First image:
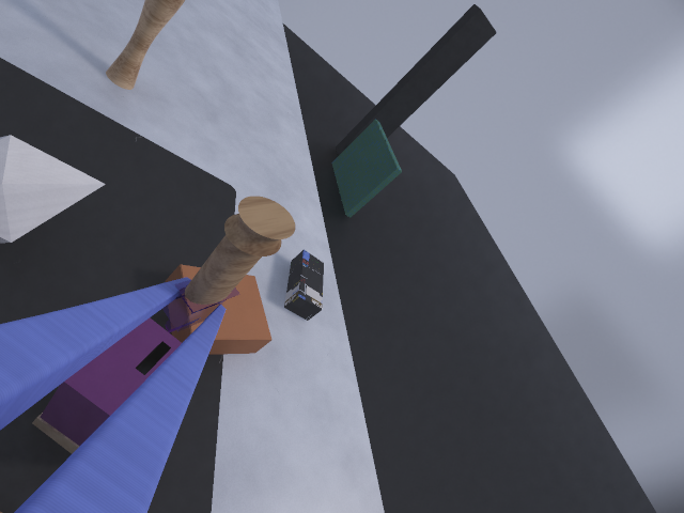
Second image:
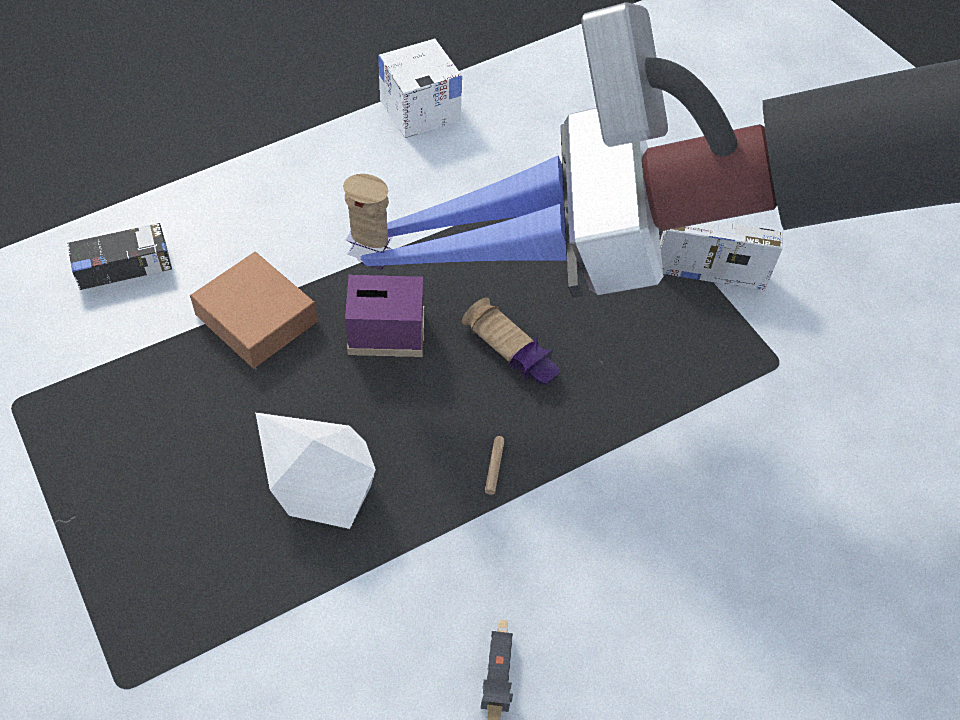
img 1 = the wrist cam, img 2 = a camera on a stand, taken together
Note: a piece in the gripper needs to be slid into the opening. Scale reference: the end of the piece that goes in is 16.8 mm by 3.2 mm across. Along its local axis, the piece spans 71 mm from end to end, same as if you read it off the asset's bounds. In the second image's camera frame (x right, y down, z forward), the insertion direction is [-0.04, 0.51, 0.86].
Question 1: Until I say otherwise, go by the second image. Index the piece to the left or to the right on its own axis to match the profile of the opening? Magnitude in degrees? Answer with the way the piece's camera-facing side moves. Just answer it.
right, 20°

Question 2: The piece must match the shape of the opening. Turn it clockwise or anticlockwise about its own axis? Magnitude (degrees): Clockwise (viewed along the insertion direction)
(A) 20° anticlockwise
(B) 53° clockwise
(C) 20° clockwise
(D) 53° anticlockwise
A

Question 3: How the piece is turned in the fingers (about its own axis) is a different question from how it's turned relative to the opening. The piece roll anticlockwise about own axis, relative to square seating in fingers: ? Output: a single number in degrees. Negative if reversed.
-20

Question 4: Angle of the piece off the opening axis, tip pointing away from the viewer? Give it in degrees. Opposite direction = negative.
0

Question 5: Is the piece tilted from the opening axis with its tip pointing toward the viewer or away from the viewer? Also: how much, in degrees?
0°

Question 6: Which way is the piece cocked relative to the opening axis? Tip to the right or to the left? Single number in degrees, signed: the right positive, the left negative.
0
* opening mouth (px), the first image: [154, 357]
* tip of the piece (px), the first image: [180, 325]
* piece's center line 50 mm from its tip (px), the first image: [238, 254]
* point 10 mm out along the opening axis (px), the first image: [162, 346]
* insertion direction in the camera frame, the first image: [-0.63, 0.62, 0.46]
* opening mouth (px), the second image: [372, 293]
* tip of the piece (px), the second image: [371, 265]
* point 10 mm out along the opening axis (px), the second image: [371, 284]
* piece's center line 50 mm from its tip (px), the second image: [367, 212]
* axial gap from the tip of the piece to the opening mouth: 30 mm
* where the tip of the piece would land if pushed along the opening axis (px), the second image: [373, 293]
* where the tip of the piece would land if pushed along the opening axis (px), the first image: [152, 359]

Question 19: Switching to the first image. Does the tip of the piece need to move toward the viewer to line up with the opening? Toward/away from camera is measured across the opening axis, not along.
no
